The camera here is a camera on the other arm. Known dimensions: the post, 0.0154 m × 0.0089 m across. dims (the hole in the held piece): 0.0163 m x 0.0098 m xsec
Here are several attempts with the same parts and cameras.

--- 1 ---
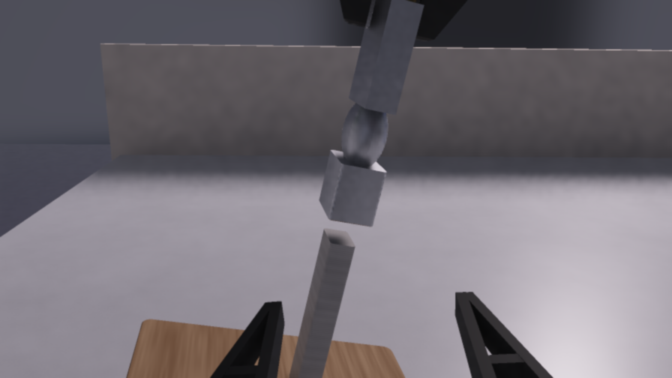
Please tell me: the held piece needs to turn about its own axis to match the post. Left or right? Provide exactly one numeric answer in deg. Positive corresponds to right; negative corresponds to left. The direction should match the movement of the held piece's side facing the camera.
0.0
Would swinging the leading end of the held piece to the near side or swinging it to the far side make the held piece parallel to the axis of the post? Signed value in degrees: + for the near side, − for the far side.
0.2
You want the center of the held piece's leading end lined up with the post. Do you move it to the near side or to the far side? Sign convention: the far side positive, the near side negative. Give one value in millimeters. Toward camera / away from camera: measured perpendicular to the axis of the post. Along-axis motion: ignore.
0
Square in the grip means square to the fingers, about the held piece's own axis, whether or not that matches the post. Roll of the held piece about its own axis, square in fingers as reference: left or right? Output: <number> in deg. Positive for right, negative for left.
12.0
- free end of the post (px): x=339, y=237
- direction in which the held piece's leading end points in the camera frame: [-0.22, 0.94, 0.25]

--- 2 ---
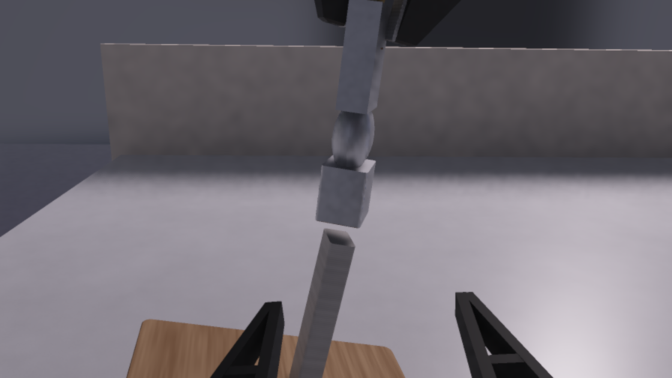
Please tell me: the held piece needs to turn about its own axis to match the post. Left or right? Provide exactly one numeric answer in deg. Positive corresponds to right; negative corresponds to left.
21.3
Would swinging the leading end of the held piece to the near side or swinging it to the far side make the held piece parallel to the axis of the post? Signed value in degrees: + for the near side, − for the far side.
1.4
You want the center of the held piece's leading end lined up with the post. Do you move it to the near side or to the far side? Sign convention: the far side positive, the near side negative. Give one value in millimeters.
-2
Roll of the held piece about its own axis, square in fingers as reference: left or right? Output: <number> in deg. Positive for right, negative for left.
-21.3
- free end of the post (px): x=339, y=237
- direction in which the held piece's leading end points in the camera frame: [-0.12, 0.96, 0.27]

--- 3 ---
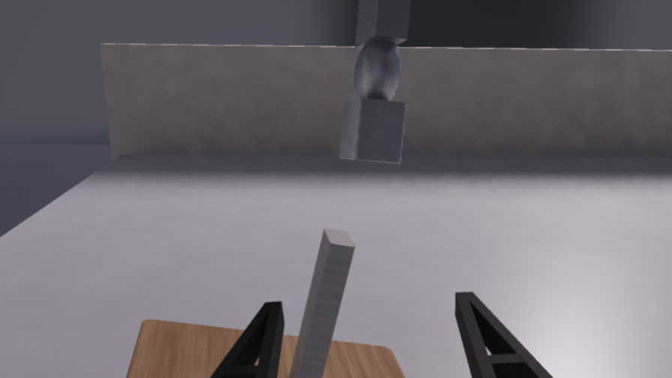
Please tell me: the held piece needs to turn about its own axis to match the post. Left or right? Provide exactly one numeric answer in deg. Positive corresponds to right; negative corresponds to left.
0.0
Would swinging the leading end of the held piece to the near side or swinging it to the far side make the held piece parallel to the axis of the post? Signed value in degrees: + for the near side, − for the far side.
-9.4
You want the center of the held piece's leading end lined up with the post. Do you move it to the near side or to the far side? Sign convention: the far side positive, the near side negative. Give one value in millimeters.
5
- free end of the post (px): x=339, y=237
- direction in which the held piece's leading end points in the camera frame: [-0.09, 0.99, 0.08]

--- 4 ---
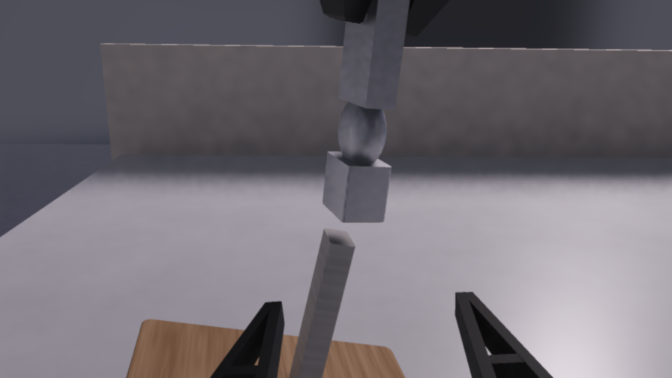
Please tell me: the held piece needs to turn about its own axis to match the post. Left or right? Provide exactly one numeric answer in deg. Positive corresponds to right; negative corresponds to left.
-8.6
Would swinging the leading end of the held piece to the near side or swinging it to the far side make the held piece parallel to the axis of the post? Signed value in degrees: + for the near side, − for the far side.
1.6
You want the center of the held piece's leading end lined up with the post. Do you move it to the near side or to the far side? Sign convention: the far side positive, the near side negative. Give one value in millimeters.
-1
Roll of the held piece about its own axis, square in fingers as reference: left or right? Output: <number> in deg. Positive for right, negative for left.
-15.1
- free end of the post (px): x=339, y=237
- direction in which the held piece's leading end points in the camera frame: [-0.10, 0.96, 0.27]

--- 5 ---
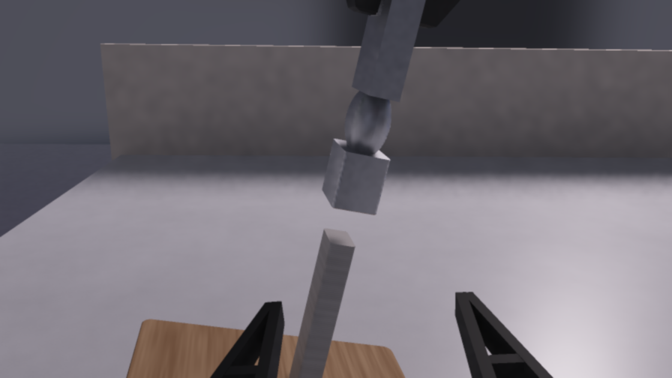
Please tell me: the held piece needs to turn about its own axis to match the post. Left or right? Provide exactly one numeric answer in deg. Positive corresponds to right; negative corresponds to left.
0.0
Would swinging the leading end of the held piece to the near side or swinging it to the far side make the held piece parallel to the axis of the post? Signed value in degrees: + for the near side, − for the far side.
0.0
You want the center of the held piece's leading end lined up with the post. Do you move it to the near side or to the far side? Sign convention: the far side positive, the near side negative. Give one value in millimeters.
0
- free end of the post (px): x=339, y=237
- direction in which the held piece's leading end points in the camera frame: [-0.22, 0.94, 0.25]

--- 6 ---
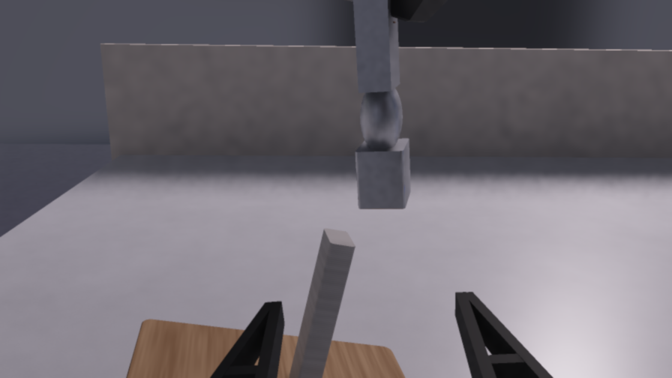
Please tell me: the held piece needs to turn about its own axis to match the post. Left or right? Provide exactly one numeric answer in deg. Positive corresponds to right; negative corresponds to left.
22.4
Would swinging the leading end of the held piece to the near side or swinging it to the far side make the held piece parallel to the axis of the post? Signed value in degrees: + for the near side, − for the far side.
3.0
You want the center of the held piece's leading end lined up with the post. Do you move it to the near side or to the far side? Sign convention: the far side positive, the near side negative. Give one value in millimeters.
0
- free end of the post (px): x=339, y=237
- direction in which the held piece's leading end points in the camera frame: [0.07, 0.96, 0.27]

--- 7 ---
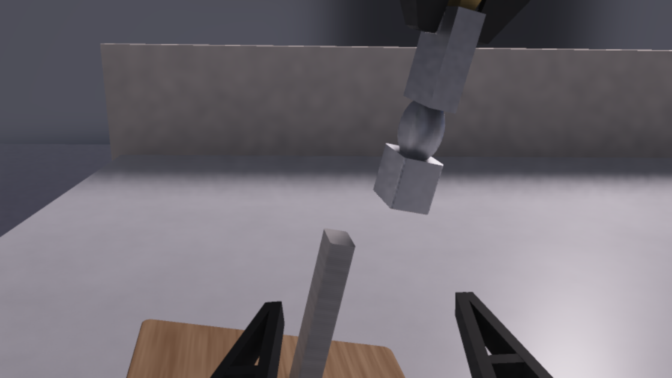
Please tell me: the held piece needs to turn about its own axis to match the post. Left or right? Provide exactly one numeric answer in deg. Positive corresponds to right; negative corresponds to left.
-3.6
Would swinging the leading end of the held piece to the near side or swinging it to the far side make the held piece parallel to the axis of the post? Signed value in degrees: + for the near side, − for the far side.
1.3
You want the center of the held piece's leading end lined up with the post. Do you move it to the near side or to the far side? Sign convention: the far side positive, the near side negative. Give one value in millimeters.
-20
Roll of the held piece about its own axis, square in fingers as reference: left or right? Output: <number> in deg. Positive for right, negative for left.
0.0
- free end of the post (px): x=339, y=237
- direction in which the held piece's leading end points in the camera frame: [-0.24, 0.93, 0.27]

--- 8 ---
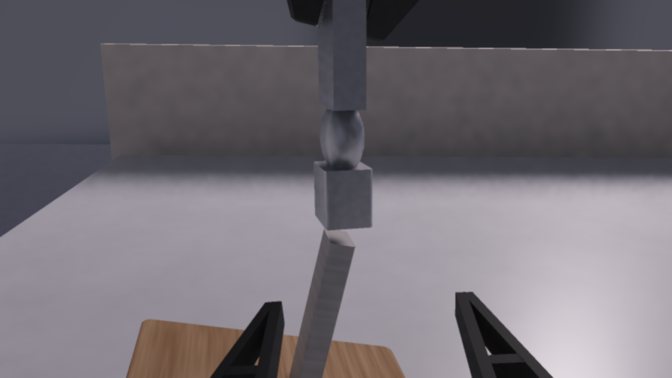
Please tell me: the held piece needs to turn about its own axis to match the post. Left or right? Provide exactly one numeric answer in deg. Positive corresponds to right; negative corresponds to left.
-0.8
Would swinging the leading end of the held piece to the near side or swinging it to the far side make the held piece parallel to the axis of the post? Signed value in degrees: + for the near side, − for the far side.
-1.4
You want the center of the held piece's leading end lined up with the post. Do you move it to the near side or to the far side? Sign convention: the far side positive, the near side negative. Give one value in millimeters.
5
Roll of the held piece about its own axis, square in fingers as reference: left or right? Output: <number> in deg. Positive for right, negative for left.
0.3
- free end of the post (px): x=339, y=237
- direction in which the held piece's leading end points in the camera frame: [0.01, 0.98, 0.21]
